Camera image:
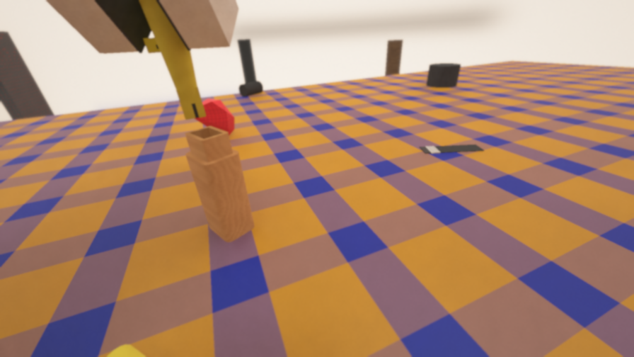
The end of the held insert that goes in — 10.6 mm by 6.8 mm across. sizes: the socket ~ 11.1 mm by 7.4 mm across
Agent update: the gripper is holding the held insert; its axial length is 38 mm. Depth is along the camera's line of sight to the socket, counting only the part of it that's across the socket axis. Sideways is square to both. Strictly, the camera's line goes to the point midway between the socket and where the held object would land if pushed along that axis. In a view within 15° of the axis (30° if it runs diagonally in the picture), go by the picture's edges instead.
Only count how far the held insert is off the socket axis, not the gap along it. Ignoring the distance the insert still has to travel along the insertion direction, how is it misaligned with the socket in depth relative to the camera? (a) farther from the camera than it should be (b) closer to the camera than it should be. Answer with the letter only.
a
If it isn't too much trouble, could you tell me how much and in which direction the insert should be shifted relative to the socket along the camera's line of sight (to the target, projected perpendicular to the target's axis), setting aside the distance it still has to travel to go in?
6.1 mm toward the camera
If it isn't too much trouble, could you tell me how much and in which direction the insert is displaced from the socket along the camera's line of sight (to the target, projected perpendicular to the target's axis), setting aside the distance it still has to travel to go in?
6.1 mm away from the camera
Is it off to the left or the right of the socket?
left
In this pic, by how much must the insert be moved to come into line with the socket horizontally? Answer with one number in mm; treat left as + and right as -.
-2.0 mm
